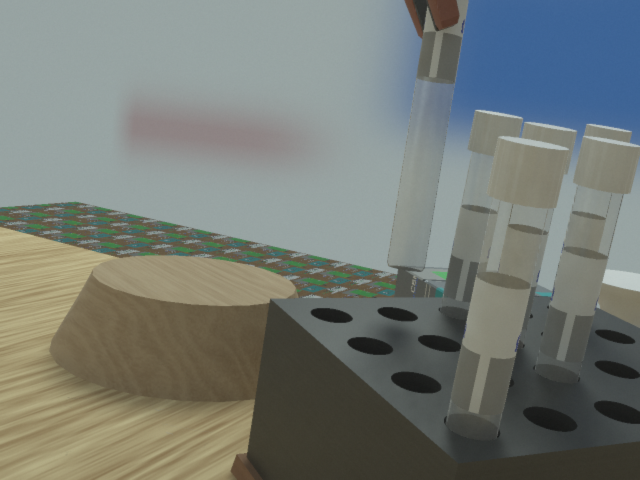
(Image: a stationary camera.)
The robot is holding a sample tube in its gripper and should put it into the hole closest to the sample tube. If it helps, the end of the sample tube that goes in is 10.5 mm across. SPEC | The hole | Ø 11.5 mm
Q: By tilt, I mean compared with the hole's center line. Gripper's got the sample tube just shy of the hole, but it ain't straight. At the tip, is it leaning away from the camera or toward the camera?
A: Toward
